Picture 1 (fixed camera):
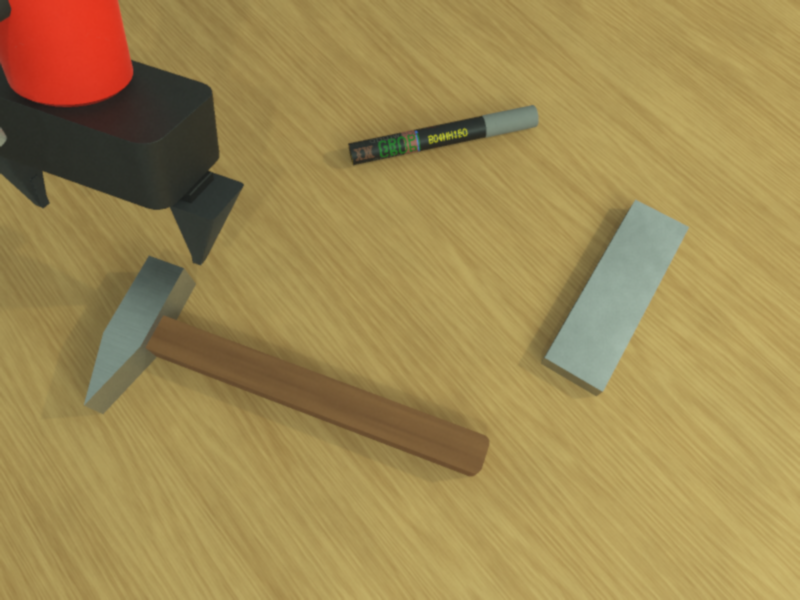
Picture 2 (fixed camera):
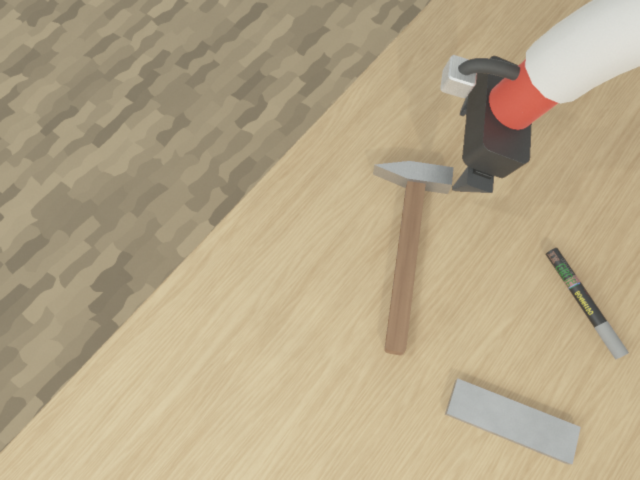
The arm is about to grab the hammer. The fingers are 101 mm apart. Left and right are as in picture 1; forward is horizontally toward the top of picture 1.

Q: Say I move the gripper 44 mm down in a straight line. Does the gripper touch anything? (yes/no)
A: no
